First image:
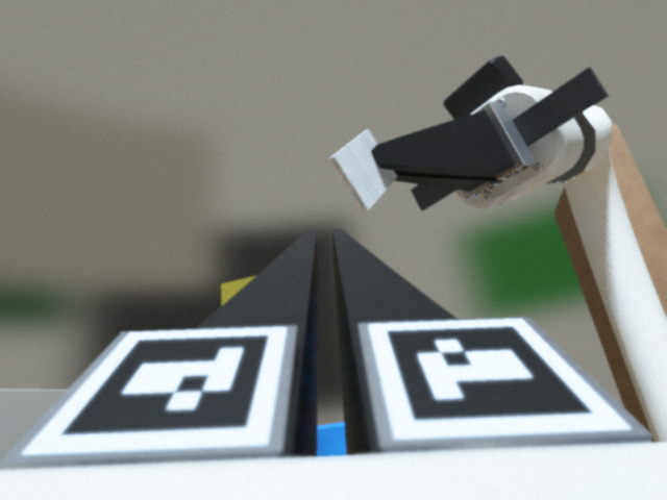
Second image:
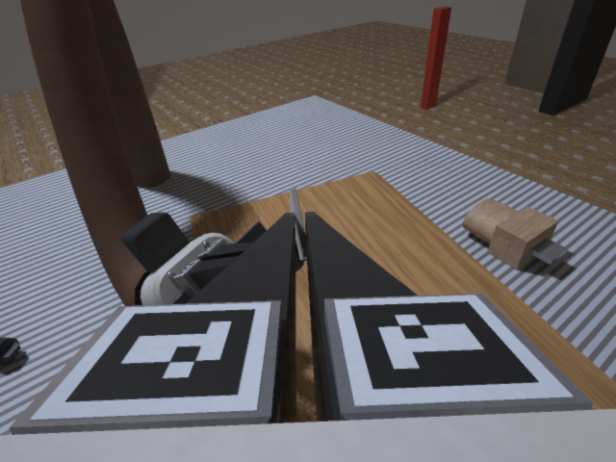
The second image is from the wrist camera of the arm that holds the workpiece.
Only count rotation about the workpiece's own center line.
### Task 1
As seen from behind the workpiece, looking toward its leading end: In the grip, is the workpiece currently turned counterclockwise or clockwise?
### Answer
Counterclockwise
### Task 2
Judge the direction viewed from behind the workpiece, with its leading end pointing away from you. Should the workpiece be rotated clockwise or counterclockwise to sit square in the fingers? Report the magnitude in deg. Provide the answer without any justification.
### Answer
9.3° clockwise
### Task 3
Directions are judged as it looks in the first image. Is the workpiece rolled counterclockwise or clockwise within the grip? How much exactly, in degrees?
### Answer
9.3° clockwise
